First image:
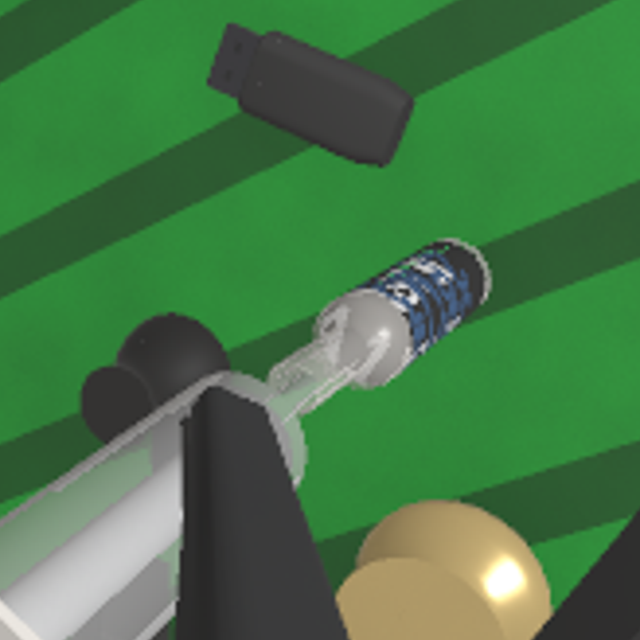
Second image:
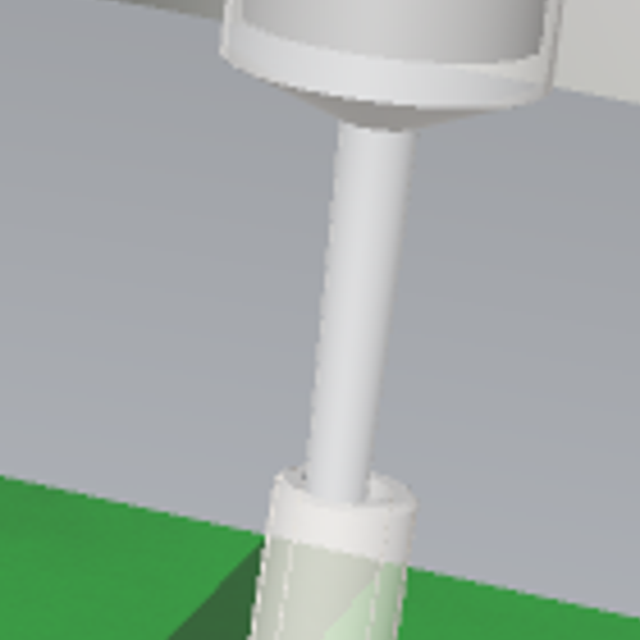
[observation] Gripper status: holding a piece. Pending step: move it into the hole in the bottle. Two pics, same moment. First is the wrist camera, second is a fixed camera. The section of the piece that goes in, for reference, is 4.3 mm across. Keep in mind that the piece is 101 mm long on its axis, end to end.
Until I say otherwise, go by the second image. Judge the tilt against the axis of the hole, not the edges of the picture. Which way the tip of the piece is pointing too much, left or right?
It points too much to the right.

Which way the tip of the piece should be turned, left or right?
It should be turned to the left.

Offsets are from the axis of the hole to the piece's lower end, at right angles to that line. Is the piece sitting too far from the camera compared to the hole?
No

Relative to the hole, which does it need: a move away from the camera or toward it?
away

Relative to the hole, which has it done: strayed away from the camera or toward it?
toward
